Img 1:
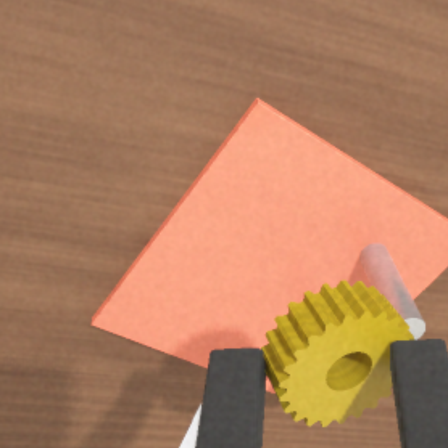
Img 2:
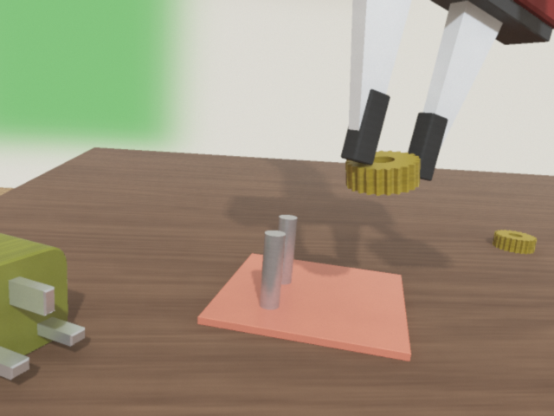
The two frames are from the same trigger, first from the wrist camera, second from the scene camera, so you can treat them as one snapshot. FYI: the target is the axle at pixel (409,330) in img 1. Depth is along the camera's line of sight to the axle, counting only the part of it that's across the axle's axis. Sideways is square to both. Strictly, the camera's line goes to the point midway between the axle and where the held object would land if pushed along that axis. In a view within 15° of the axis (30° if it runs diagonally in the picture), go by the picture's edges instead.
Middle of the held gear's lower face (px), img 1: (327, 338)
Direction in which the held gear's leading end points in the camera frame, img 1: [-0.36, -0.49, 0.79]
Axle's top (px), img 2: (275, 233)
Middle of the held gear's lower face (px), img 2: (382, 183)
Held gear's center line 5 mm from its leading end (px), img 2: (382, 171)
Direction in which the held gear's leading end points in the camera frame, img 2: [0.08, 0.93, 0.35]
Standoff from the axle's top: 26 mm
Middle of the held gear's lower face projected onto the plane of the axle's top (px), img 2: (373, 250)
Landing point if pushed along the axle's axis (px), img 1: (301, 254)
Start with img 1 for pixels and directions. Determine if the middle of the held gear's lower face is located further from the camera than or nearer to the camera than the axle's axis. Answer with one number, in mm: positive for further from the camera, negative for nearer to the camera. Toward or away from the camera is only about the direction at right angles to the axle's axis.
-37
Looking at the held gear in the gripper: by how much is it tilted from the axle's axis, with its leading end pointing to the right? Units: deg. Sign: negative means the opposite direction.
-12
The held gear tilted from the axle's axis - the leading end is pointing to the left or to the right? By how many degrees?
12° left
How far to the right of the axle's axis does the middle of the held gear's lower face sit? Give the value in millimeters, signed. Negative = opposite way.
-17
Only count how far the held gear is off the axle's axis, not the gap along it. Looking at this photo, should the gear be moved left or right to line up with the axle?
It should be moved right.
